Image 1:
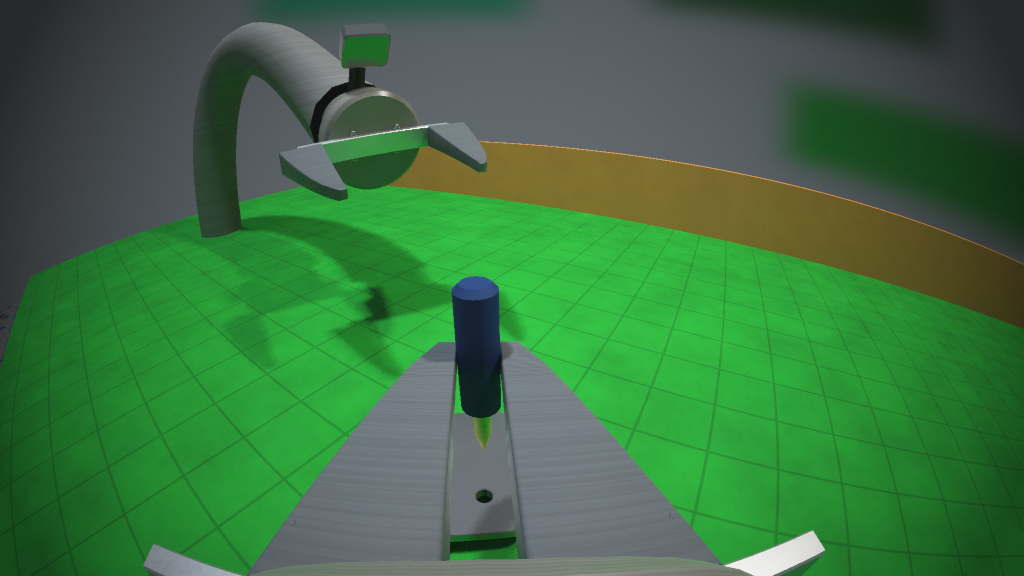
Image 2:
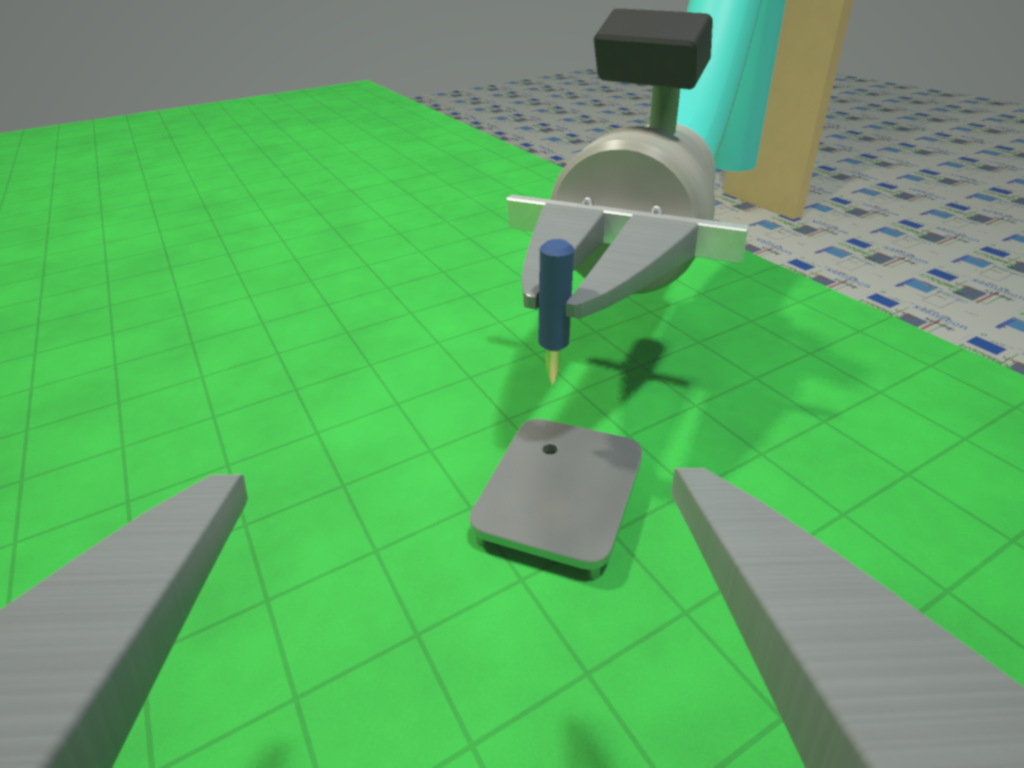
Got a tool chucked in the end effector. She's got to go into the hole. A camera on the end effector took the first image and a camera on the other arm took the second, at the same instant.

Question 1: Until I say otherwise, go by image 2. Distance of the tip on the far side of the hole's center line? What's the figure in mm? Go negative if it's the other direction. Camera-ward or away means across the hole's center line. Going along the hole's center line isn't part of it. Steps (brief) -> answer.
Image 2: tip at (552, 384), hole at (550, 448)
Image 1: tip at (484, 448), hole at (484, 495)
Let g be the gap along the axis, d the offset away from image 2's camera, and s the offset to the right in image 2
s ≈ 1.2 mm
In image 2 it looks 27.5 mm out along the axis: 0.74 g + 0.68 d = 27.5
In image 1 it looks 17.0 mm out along the axis: 0.58 g - 0.74 d - 0.33 s = 17.0
Solving: g = 34.2 mm, d = 3.3 mm
Final answer: 3.3
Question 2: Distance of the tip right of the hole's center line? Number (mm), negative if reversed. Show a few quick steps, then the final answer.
Tip at (552, 384), hole at (550, 448)
Gap along the axis ≈ 34.2 mm
Pushed straight in, it lands at (552, 443)
Its miss has a component of 2.7 px right
Scale that way ≈ 2.18 px/mm
Offset = 2.7 / 2.18 = 1.2 mm
Final answer: 1.2
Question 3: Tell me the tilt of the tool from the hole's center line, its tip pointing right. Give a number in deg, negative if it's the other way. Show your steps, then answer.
Tip at (552, 384)
50 mm back along its center line: (555, 279)
If it were straight, that would be at (551, 278)
The difference has a component of 4.6 px right
At about 2.63 px/mm, that's 4.6 / 2.63 = 1.7 mm
Its top leans asin(1.7 / 50) = 2° that way, so its tip points left
Final answer: -2
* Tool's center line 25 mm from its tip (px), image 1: (480, 396)
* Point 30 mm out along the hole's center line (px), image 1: (483, 449)
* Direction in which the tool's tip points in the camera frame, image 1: [0.00, 0.91, 0.41]
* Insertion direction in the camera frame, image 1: [-0.03, 0.92, 0.40]
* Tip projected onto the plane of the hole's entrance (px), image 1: (485, 502)
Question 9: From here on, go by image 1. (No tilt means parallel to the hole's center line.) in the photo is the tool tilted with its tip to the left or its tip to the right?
right
